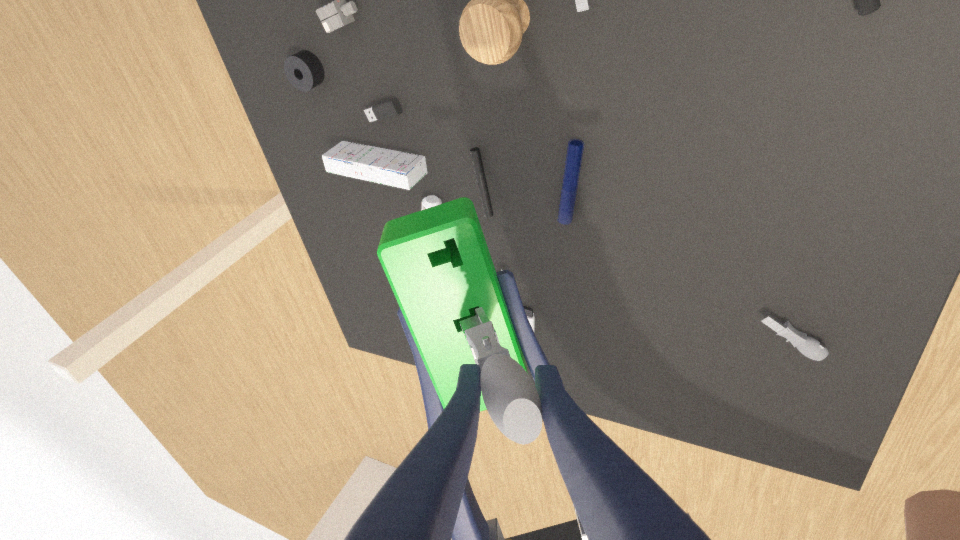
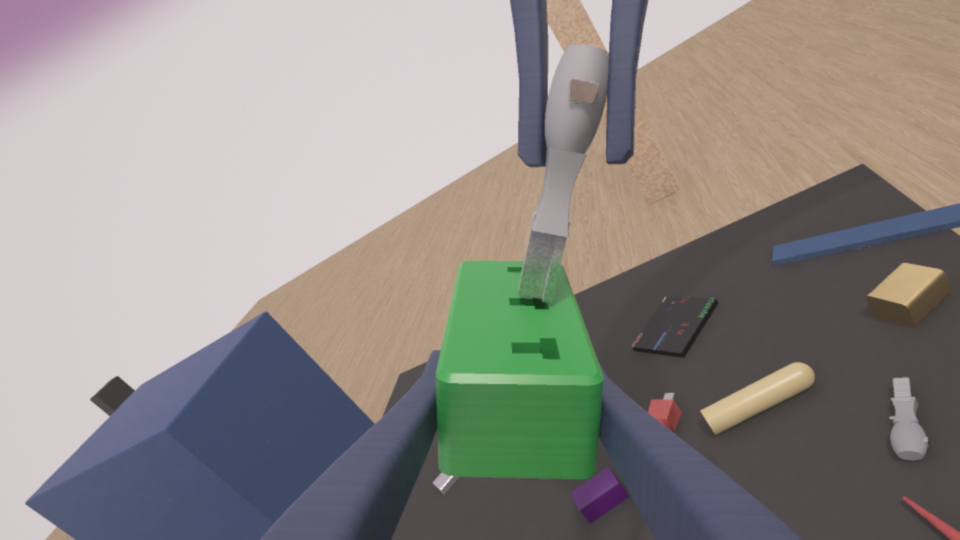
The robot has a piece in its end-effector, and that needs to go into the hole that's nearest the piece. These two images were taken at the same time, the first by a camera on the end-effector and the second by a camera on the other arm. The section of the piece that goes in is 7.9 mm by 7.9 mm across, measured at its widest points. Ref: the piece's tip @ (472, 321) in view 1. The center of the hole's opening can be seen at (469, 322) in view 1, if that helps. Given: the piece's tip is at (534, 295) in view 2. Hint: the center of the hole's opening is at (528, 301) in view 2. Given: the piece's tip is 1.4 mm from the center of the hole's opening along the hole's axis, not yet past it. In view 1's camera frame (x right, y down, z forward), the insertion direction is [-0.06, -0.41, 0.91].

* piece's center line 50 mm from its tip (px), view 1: (516, 408)
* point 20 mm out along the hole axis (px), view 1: (472, 358)
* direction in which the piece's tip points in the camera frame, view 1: [-0.20, -0.29, 0.93]
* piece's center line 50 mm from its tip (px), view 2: (581, 74)
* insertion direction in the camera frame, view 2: [0.00, 0.95, 0.33]
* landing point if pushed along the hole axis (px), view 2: (534, 301)
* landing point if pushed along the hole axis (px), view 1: (472, 319)
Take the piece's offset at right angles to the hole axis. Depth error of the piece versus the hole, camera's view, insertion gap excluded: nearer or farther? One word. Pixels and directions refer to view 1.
nearer
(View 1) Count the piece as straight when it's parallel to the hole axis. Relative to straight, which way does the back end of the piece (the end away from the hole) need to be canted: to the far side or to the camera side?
Far side
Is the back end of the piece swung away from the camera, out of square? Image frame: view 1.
No
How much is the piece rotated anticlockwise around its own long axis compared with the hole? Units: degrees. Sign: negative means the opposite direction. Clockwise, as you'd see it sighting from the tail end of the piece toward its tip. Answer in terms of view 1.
-1.7
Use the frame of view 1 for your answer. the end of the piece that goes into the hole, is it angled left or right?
left
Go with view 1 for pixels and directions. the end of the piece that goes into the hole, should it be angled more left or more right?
right
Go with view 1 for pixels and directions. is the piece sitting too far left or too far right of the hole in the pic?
too far right
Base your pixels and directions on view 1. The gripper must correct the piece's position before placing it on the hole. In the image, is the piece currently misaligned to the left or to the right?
To the right
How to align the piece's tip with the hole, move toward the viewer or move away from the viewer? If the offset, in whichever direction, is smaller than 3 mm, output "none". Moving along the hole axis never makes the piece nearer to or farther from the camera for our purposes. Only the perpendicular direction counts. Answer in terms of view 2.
none
